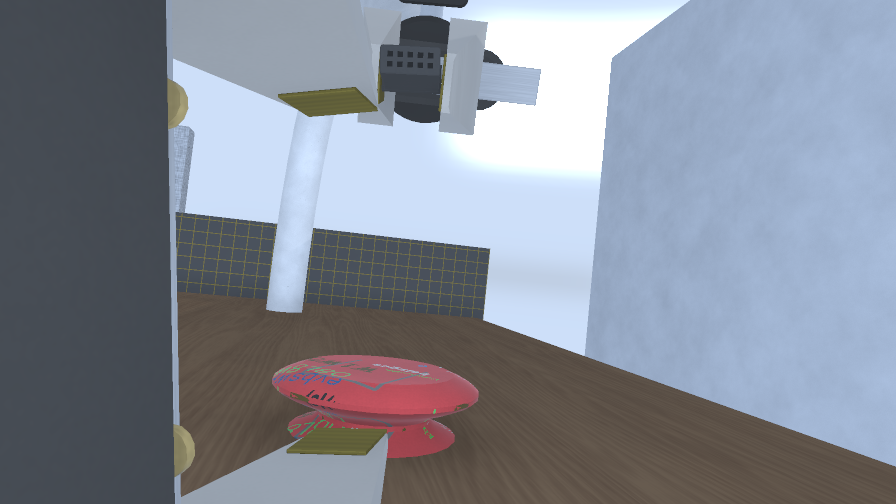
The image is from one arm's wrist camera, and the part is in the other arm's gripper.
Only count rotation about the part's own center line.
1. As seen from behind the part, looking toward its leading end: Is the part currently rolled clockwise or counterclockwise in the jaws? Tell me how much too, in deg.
Clockwise, 4°
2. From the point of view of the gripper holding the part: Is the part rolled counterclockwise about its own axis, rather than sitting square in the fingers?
No
